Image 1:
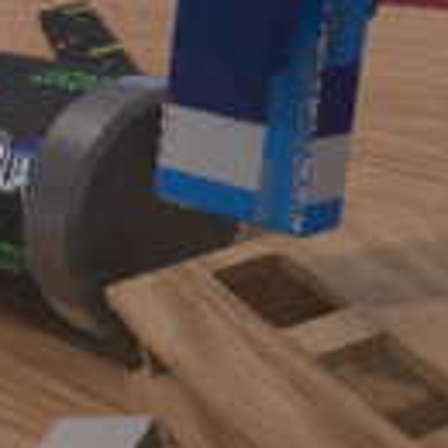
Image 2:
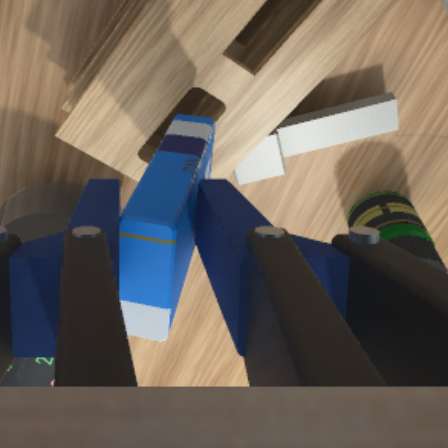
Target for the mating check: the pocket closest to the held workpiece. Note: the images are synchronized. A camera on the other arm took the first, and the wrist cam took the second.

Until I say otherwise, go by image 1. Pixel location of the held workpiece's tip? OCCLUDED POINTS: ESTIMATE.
[245, 212]
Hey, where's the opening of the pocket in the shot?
[277, 288]
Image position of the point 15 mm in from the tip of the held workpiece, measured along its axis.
[256, 121]
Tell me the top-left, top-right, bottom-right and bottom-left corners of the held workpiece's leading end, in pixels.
[155, 197], [194, 188], [338, 228], [302, 238]
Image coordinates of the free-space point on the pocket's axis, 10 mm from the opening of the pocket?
[267, 232]
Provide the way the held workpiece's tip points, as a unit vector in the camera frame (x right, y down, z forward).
[-0.14, 0.93, 0.34]
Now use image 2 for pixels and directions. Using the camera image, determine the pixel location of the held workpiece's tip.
[191, 163]
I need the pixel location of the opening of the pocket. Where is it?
[180, 131]
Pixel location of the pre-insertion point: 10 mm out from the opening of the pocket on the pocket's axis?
[182, 150]
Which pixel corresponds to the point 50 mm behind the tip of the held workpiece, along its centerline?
[153, 256]
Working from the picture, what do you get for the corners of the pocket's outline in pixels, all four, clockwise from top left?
[194, 83], [229, 106], [168, 175], [134, 155]
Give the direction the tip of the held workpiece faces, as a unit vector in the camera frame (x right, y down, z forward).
[0.27, -0.41, 0.87]
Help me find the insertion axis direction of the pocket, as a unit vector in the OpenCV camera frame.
[0.03, -0.59, 0.81]
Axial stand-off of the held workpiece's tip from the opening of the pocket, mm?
14.5 mm
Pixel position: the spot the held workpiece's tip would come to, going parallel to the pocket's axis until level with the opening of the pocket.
[188, 136]
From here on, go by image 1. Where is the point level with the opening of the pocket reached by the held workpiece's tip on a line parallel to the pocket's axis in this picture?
[261, 293]
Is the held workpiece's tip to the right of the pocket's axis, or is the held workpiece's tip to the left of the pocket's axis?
Left
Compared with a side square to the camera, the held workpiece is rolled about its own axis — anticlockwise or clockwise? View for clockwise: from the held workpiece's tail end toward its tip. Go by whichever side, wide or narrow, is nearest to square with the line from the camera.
Clockwise
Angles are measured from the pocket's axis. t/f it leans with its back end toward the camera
false
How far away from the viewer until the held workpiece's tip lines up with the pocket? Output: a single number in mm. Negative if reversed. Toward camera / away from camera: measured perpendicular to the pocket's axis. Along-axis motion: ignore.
1.0
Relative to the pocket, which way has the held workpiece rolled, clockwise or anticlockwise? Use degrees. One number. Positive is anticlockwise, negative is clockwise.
34
